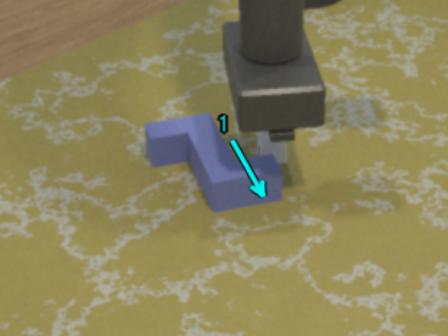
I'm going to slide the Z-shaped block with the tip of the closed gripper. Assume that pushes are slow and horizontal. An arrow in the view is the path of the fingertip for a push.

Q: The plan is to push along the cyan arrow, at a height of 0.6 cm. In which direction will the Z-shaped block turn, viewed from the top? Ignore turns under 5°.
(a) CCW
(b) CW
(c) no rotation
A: b
